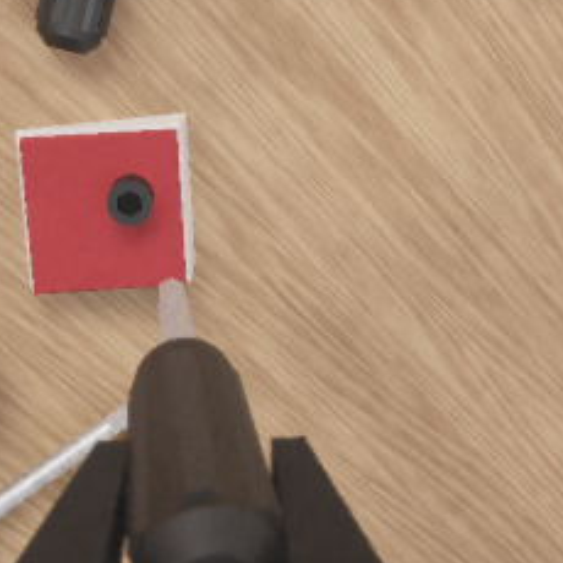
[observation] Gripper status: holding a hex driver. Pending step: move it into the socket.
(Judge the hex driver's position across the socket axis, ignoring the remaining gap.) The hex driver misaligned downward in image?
Yes
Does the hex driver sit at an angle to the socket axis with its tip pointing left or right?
left
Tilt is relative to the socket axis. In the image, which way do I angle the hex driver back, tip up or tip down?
Tip up
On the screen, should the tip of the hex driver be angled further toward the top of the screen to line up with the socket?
Yes
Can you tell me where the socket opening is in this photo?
[129, 203]
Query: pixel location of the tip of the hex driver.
[171, 291]
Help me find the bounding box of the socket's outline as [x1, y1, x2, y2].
[117, 191, 141, 216]
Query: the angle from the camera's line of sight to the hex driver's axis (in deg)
16°
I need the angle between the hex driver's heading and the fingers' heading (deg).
6°
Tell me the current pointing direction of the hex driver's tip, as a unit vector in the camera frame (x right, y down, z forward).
[-0.10, -0.15, 0.98]
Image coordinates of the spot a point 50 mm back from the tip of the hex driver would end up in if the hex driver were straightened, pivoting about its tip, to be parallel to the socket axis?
[165, 399]
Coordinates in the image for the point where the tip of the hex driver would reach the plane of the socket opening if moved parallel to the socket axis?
[173, 252]
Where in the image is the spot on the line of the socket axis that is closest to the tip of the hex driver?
[121, 236]
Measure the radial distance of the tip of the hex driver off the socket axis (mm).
14.7 mm
